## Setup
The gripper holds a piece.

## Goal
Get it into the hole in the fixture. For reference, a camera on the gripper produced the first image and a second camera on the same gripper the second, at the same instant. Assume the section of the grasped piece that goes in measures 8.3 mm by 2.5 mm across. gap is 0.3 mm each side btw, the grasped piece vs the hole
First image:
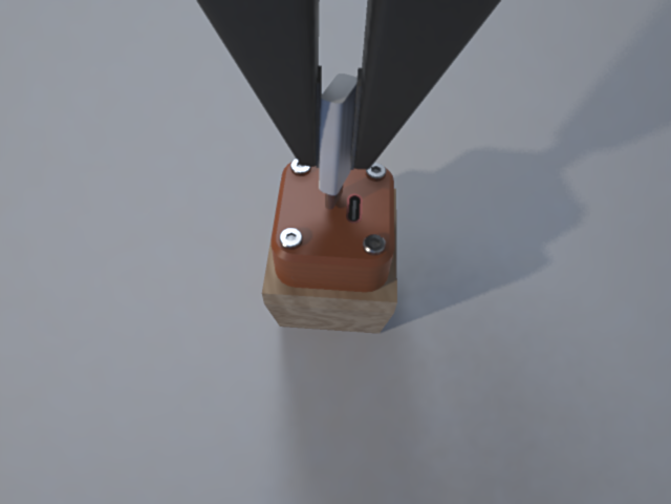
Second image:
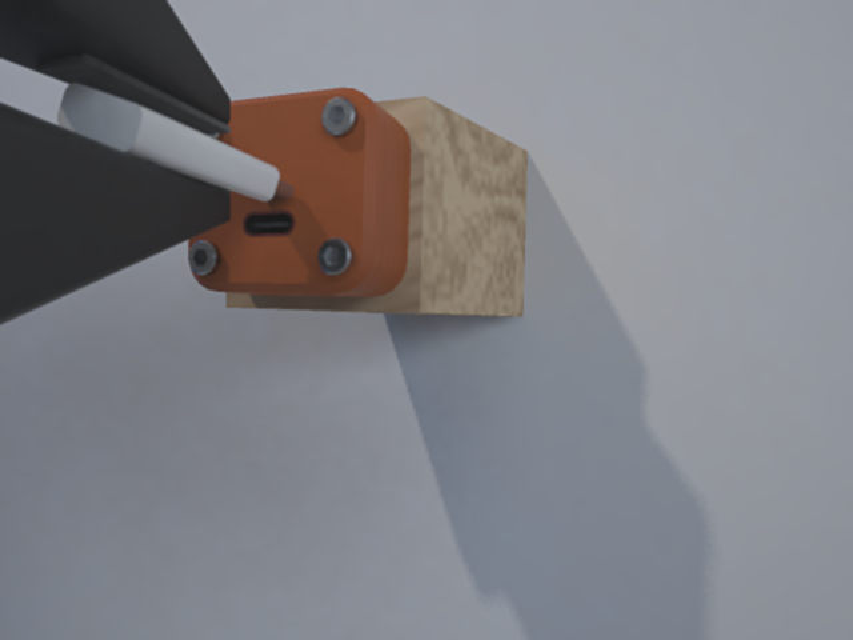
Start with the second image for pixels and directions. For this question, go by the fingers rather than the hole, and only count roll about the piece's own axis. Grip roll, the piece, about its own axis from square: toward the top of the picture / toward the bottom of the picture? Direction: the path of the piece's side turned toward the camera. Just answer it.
down
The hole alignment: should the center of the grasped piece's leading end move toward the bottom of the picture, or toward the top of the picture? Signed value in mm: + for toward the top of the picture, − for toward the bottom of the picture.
-5.9
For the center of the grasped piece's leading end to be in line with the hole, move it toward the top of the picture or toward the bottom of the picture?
down
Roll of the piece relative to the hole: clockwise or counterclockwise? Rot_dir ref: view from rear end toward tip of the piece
clockwise
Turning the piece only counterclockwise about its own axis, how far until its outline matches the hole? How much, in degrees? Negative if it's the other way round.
19.8
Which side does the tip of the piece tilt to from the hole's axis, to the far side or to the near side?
far side
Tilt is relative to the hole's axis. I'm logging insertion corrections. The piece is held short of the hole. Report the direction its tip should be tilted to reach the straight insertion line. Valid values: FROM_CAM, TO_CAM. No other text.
TO_CAM
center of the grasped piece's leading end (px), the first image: (333, 199)
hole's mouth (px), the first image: (354, 208)
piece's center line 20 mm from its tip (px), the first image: (337, 140)
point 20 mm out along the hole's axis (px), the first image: (359, 155)
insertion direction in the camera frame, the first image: [-0.03, 0.54, 0.84]
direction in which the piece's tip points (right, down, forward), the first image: [-0.04, 0.60, 0.80]
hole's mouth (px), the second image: (268, 223)
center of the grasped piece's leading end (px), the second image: (272, 186)
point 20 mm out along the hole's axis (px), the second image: (176, 199)
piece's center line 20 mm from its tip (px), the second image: (188, 153)
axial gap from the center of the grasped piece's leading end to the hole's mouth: 1.3 mm
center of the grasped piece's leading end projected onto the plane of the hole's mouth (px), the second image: (277, 188)
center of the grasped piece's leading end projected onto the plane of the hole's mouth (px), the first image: (333, 202)
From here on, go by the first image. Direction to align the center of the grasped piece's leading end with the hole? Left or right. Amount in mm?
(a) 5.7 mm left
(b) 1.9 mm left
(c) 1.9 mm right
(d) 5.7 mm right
d
